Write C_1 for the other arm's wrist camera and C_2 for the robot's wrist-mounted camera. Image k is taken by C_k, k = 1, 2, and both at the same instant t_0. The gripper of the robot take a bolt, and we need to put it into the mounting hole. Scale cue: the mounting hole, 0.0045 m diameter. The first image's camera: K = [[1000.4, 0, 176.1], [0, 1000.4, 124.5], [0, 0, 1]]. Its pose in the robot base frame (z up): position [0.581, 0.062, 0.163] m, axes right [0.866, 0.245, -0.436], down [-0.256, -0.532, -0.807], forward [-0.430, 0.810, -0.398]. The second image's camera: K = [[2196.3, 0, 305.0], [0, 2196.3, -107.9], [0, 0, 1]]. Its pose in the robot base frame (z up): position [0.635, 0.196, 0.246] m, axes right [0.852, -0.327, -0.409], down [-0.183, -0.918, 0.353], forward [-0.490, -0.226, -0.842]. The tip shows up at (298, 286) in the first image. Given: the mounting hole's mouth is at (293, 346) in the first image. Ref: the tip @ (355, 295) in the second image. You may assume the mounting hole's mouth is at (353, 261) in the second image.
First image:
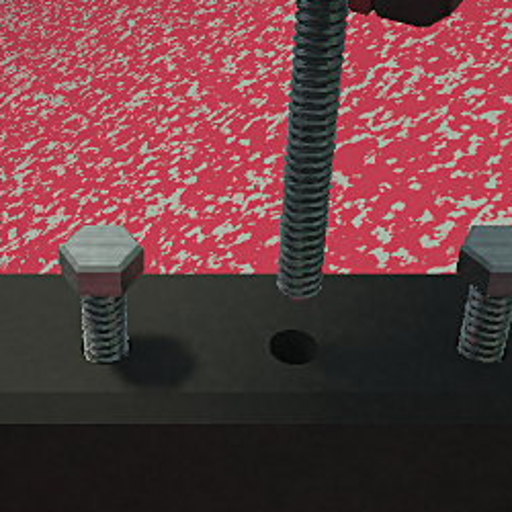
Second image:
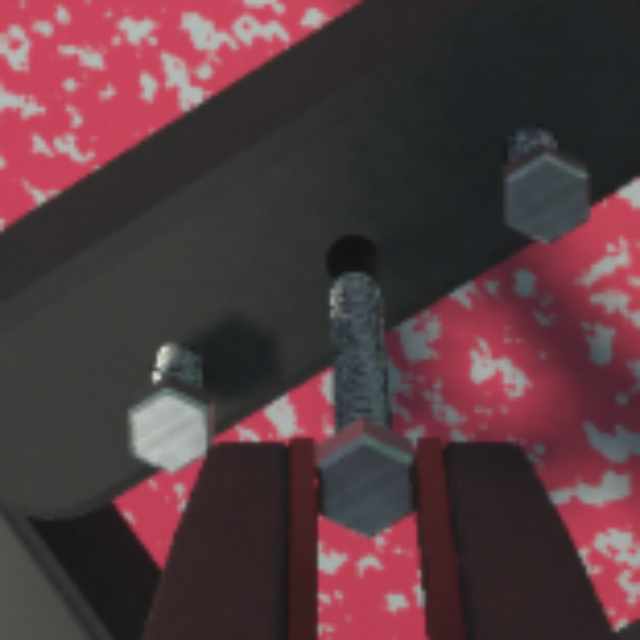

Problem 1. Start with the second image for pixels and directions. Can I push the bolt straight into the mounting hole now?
Yes. It's lined up and straight, so push it straight in.
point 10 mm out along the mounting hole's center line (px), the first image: (300, 260)
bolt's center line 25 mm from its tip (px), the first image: (320, 24)
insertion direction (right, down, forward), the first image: [0.00, 0.85, 0.52]
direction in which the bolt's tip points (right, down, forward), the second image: [0.00, -0.20, 0.98]
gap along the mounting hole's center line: 7.1 mm
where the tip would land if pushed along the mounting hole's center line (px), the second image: (353, 261)
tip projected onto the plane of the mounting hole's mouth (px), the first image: (293, 346)
